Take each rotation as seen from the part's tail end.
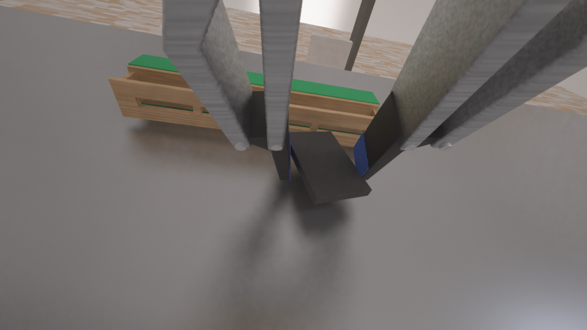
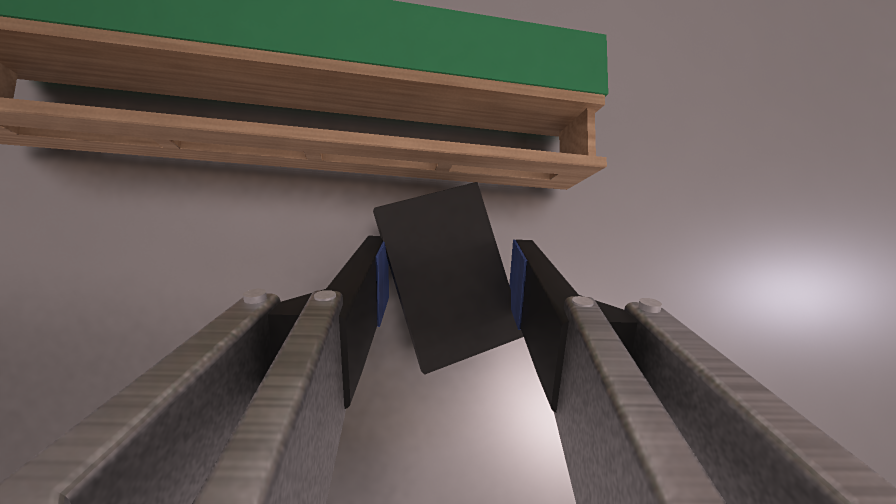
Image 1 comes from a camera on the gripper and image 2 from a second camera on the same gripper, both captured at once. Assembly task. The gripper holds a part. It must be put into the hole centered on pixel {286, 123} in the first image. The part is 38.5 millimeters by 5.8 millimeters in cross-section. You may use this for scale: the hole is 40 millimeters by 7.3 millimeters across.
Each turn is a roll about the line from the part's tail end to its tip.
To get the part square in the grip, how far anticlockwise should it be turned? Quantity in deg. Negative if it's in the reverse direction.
13.7

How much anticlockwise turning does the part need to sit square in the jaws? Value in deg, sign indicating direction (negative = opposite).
13.7
